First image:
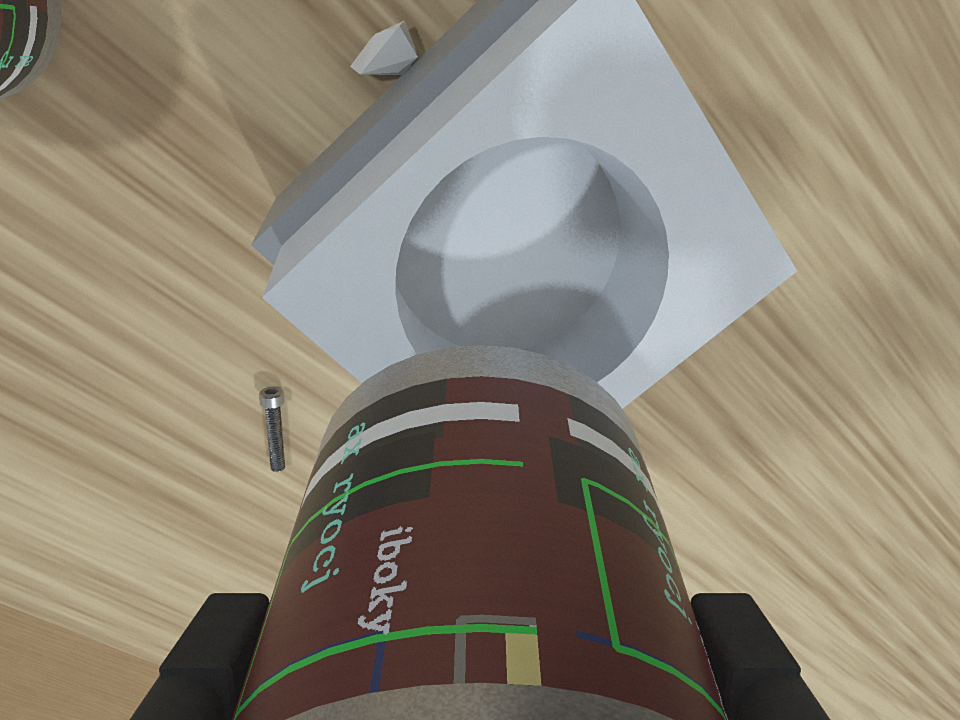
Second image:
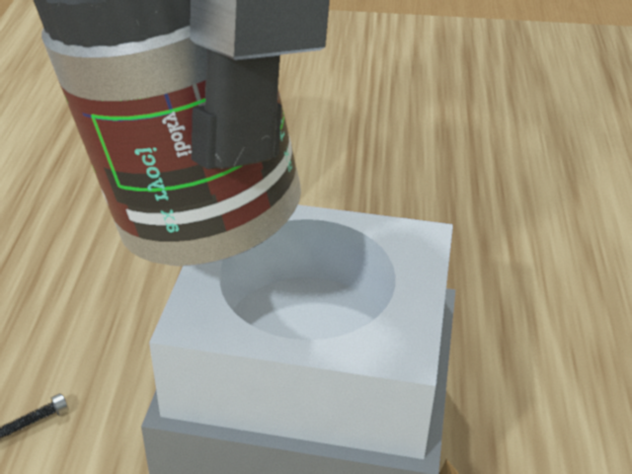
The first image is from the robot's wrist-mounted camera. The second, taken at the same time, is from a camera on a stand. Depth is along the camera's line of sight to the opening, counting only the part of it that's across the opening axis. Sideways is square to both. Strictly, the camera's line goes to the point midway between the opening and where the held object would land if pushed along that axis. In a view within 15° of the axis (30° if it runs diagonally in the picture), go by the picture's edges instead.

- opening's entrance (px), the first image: [536, 284]
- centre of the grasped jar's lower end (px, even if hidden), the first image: [479, 473]
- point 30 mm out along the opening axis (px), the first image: [576, 338]
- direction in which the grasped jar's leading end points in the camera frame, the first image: [0.00, -0.55, 0.84]
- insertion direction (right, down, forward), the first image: [-0.17, -0.44, 0.88]
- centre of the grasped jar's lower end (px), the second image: [211, 210]
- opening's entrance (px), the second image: [307, 275]
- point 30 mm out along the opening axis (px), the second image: [308, 209]
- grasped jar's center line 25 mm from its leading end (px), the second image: [191, 146]
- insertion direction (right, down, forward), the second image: [-0.02, 0.76, 0.65]
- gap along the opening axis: 31.6 mm
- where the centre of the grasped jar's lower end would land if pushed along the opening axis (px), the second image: [216, 279]
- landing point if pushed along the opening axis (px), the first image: [457, 394]

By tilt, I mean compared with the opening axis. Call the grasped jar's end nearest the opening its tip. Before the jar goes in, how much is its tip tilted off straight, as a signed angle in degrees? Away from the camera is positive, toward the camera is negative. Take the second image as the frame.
-4°

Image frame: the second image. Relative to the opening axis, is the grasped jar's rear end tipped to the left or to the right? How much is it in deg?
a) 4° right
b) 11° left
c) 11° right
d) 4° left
b

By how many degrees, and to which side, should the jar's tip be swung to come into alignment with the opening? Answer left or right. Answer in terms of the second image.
11 degrees, left

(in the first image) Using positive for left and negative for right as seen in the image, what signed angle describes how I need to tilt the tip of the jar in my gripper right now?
12°

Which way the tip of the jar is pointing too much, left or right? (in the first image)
It points too much to the right.
